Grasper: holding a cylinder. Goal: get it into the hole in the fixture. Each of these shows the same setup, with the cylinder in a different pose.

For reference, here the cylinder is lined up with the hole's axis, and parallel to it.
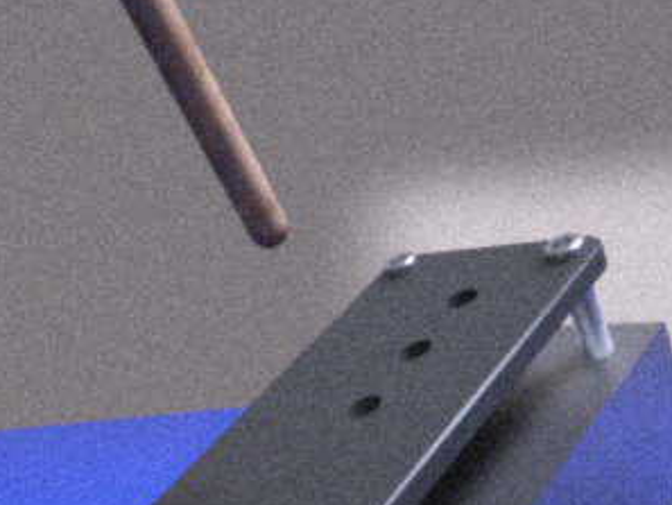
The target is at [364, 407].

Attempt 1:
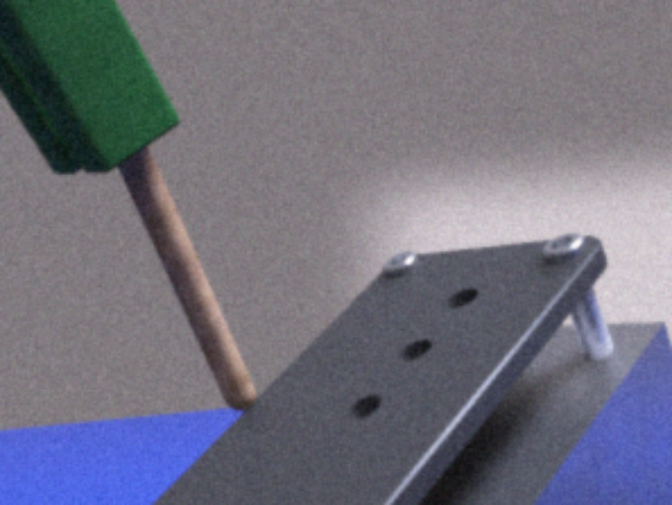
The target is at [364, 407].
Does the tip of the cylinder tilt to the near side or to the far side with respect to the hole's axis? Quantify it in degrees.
Near side, 2.9 deg

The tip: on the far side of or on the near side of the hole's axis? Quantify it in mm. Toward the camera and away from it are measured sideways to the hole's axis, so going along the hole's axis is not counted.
Far side, 21.1 mm

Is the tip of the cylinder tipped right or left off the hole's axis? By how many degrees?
Left, 7.2 deg

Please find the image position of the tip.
[246, 408]

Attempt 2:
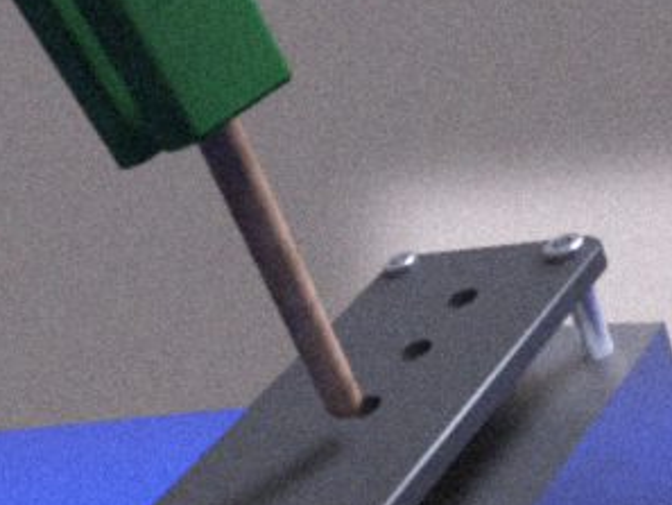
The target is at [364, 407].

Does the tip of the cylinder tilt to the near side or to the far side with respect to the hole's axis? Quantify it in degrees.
Far side, 9.1 deg

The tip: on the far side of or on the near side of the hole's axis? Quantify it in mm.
Near side, 5.9 mm

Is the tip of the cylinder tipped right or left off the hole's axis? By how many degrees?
Left, 3.1 deg

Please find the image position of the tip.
[348, 413]

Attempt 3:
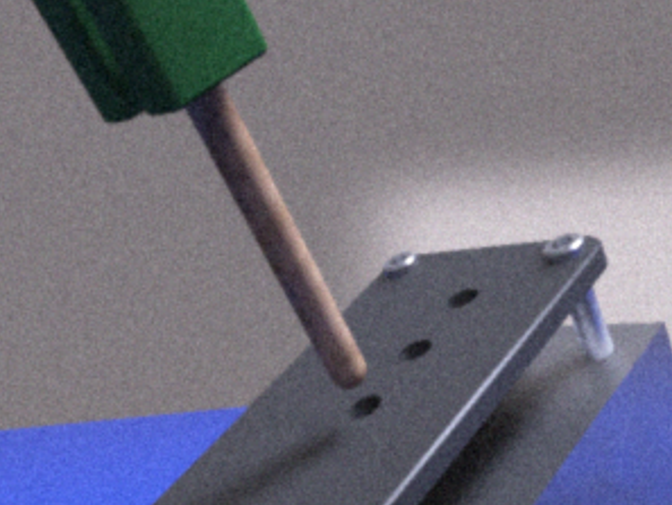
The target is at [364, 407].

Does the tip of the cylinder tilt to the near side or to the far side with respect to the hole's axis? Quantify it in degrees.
Far side, 0.4 deg

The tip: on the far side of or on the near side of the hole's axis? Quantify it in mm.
Near side, 3.6 mm

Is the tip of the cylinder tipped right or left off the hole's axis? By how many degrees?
Left, 0.3 deg

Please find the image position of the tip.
[355, 385]

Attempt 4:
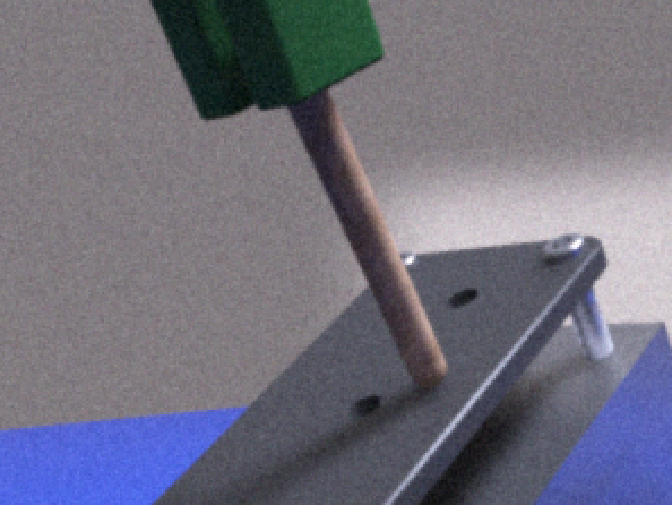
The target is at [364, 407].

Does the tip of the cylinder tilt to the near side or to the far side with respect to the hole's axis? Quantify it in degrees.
Far side, 1.6 deg

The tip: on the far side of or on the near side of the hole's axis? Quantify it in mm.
Near side, 4.0 mm

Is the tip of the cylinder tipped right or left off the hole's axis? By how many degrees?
Left, 1.1 deg

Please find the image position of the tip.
[434, 383]

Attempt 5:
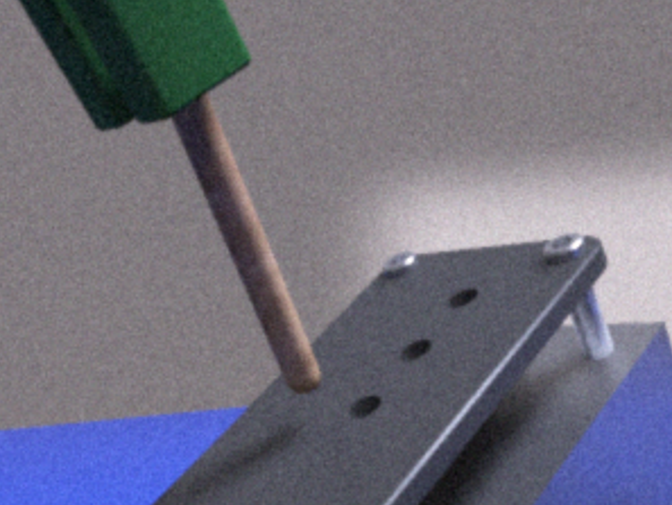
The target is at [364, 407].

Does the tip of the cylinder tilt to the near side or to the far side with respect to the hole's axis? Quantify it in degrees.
Far side, 1.8 deg

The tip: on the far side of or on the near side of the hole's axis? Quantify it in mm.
Far side, 4.3 mm

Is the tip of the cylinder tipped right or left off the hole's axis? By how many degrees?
Left, 6.2 deg

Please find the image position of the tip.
[308, 390]

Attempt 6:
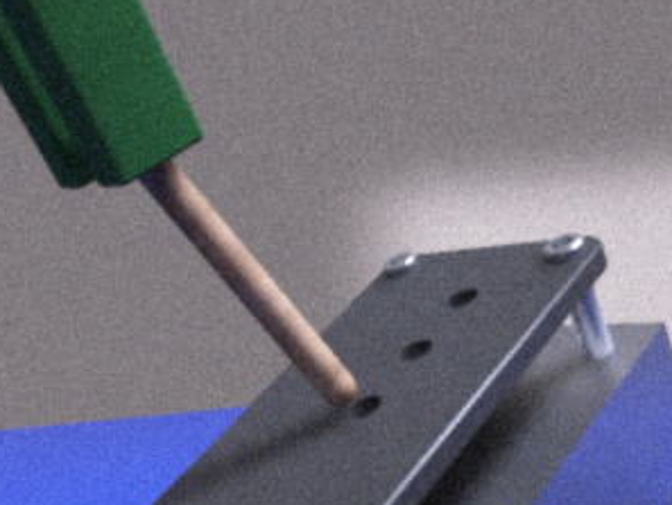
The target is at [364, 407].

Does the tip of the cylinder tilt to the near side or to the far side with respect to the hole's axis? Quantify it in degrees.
Near side, 14.5 deg

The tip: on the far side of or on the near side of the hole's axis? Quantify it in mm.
Far side, 0.8 mm

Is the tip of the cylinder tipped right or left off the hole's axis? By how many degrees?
Right, 11.3 deg

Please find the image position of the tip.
[350, 402]

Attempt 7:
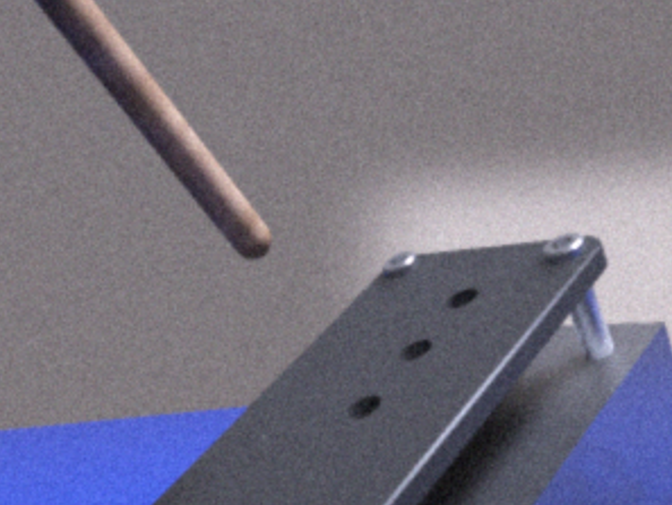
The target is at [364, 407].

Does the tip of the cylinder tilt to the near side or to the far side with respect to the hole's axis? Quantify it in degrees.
Far side, 0.1 deg

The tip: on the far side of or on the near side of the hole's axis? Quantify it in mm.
Far side, 5.7 mm

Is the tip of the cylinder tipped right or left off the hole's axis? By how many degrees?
Right, 9.5 deg

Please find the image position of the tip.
[263, 254]
